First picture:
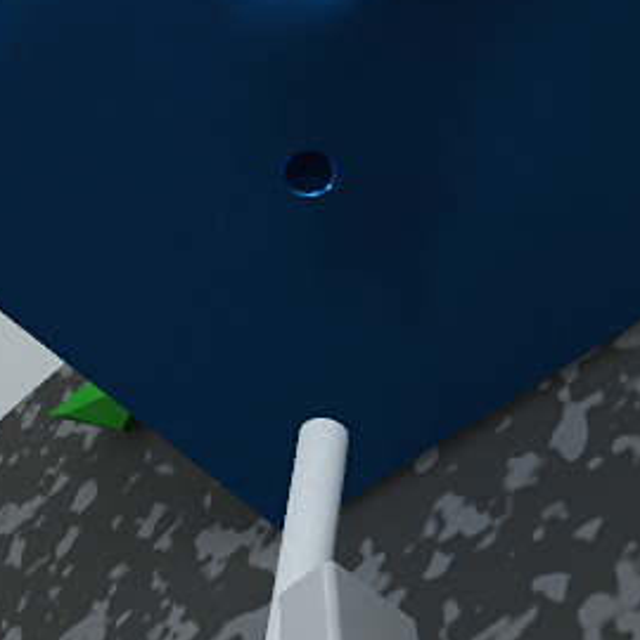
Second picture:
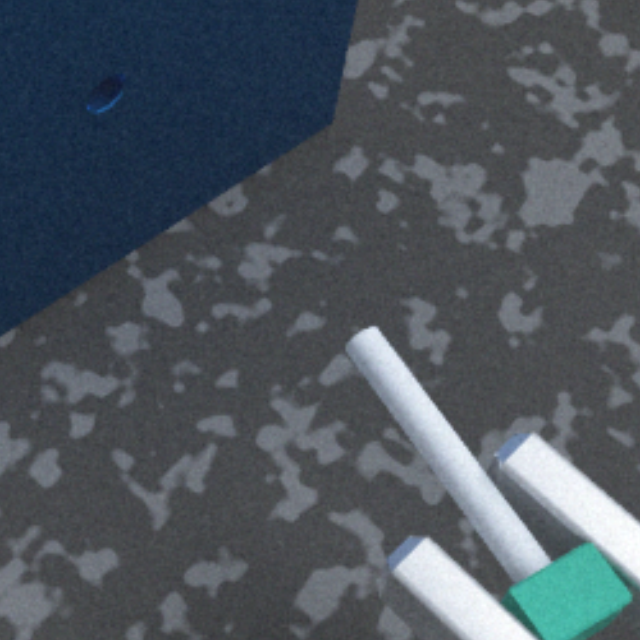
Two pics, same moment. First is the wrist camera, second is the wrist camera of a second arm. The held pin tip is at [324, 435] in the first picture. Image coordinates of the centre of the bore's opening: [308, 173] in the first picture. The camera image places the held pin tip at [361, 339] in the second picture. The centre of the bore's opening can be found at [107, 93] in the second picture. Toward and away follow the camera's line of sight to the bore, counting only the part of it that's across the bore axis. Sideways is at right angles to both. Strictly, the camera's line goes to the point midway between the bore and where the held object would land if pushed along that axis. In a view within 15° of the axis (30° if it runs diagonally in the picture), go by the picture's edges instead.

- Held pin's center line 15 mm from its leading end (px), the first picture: [309, 535]
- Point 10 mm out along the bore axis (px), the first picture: [306, 209]
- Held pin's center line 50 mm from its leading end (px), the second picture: [568, 621]
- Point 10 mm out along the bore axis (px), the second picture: [143, 132]
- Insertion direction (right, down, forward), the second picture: [-0.59, -0.69, 0.41]
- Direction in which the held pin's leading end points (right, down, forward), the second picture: [-0.49, -0.75, 0.44]
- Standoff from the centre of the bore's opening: 60.1 mm
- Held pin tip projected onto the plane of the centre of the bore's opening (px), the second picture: [124, 88]
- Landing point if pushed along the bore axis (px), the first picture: [331, 165]
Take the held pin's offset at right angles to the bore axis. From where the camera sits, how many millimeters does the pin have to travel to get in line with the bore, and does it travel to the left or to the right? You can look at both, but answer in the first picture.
3.5 mm, to the left
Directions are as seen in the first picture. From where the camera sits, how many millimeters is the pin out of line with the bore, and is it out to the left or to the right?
3.5 mm, to the right
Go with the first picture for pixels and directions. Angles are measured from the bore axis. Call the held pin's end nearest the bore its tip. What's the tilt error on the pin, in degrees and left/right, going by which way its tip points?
5° right
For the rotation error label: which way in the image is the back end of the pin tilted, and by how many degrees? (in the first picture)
Left, 5°
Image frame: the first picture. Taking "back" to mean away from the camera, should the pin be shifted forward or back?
back
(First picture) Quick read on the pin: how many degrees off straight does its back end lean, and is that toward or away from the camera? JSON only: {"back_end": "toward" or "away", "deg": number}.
{"back_end": "away", "deg": 5}
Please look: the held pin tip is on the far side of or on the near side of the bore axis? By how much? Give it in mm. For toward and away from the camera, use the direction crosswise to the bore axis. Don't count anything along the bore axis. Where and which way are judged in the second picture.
Far side, 2.7 mm
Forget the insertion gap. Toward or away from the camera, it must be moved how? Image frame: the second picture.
Toward the camera
